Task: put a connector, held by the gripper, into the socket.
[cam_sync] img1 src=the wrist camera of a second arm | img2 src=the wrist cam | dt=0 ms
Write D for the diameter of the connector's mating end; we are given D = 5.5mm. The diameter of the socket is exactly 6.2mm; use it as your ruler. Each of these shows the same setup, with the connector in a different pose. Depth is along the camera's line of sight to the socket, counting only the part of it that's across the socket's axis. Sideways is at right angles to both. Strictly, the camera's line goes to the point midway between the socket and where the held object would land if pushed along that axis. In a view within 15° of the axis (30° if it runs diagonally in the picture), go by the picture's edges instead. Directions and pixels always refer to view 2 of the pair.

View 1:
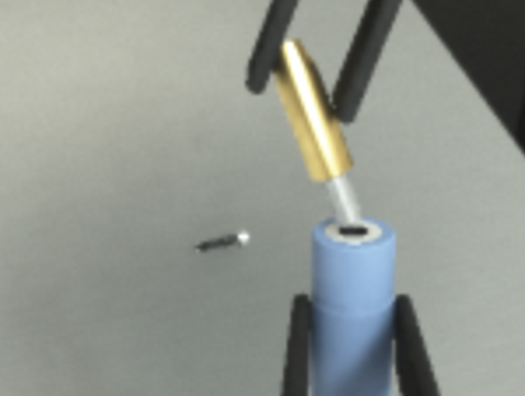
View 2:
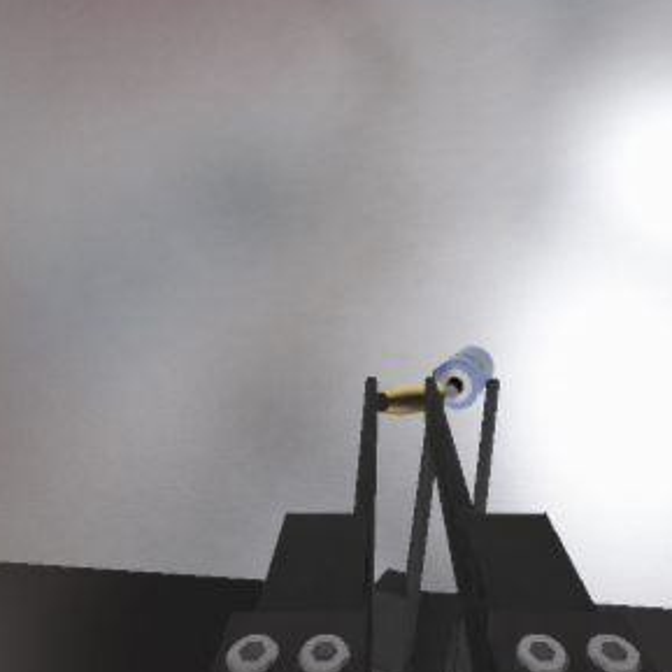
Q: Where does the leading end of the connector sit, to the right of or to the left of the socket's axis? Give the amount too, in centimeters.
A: 0.1 cm left
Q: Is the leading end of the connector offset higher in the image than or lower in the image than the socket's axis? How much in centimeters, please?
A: 0.2 cm lower
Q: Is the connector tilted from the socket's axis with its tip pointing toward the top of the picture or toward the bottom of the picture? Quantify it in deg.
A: 6 degrees down
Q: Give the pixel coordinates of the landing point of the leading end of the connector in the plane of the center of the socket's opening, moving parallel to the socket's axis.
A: (453, 391)
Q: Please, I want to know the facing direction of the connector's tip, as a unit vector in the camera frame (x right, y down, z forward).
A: [0.64, 0.18, 0.75]

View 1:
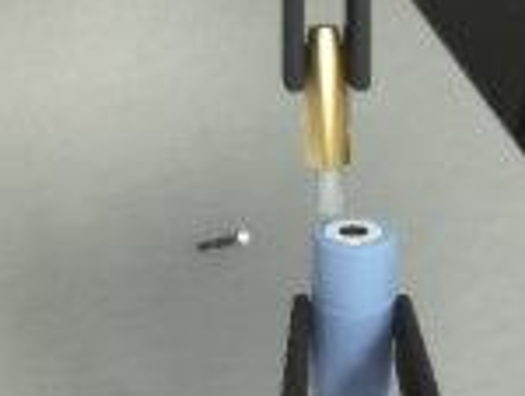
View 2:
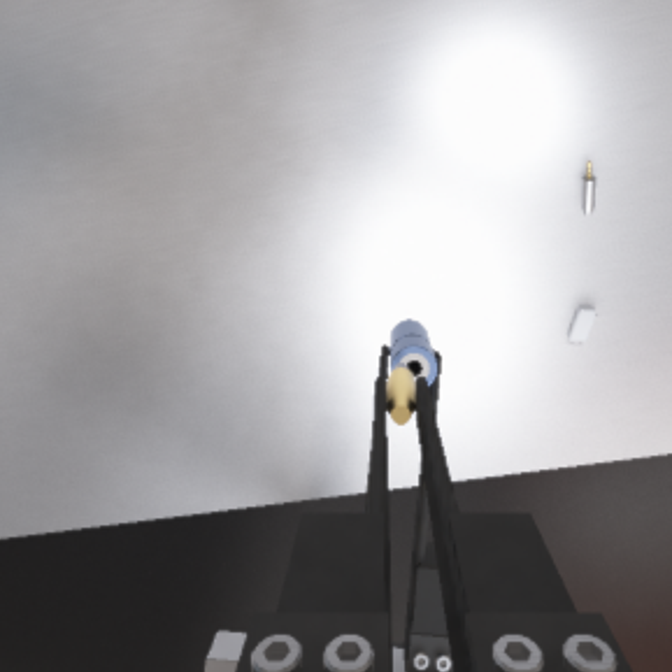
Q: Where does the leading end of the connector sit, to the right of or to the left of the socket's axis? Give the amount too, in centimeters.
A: 0.5 cm left
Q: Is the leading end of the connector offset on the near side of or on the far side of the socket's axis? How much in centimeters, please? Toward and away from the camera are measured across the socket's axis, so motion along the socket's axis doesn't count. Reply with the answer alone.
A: 0.1 cm to the near side
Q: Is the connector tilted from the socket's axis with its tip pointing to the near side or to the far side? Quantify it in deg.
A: 1 degree to the far side
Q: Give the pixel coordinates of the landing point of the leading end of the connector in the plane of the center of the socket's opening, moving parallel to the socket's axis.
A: (400, 366)
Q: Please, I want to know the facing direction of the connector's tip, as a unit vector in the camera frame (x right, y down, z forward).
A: [0.04, -0.05, 1.00]

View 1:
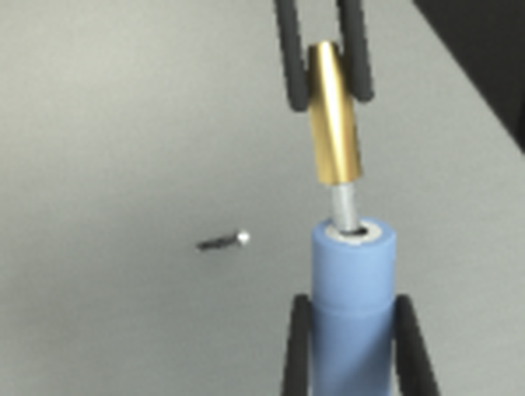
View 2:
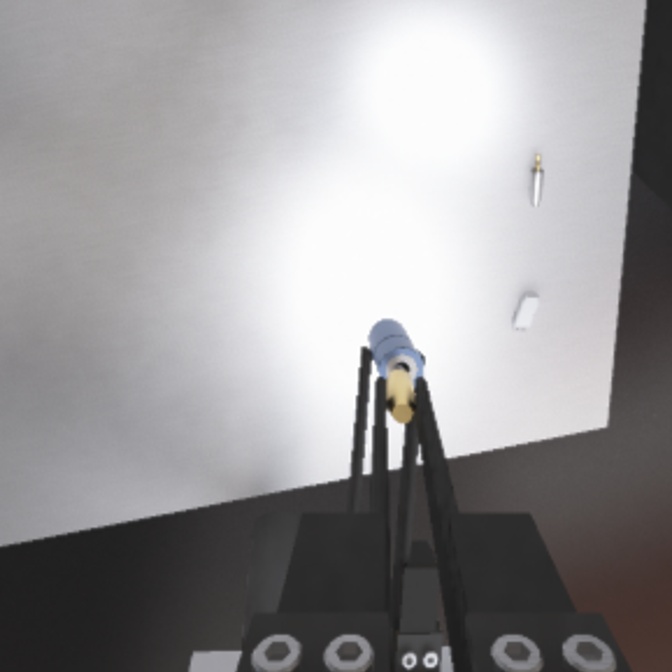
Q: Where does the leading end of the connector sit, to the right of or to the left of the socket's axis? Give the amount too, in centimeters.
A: 0.1 cm left
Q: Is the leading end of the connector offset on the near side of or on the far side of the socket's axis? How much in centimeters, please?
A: 0.0 cm
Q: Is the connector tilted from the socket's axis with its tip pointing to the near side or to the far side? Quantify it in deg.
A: 7 degrees to the far side
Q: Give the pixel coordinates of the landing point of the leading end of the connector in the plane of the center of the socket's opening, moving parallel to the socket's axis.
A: (398, 371)
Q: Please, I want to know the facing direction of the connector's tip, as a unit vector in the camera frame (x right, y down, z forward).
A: [0.00, -0.01, 1.00]

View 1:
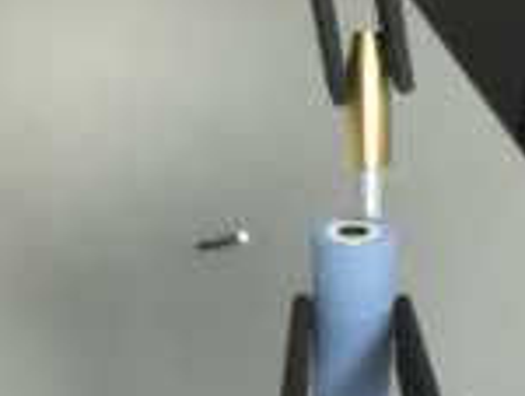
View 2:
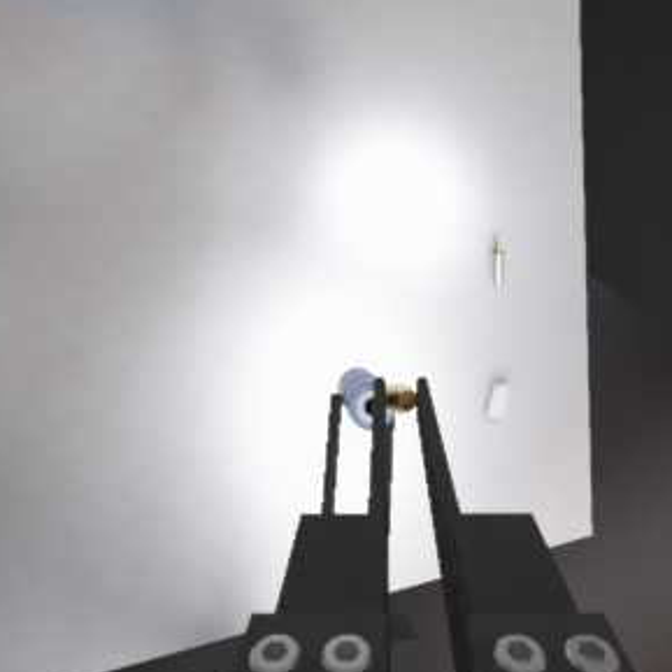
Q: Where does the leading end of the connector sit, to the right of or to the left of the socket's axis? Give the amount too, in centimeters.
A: 0.4 cm right
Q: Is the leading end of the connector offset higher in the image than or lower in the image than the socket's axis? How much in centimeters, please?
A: 0.4 cm higher
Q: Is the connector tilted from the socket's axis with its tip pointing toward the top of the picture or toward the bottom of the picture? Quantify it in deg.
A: 10 degrees down
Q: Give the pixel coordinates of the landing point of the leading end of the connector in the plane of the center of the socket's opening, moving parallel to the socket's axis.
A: (382, 395)
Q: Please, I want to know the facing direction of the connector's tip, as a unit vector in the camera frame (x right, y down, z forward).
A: [-0.18, 0.30, 0.94]
